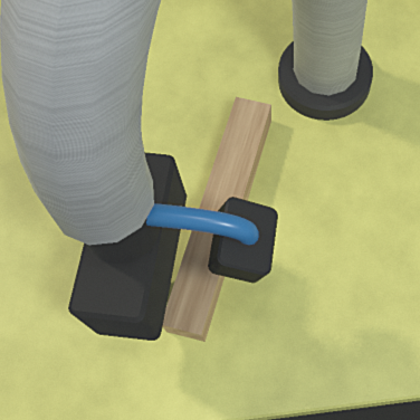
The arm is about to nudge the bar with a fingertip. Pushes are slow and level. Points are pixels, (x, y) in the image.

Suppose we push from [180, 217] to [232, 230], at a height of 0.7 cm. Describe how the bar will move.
It slides, and turns counterclockwise by about 10° (seen from above).
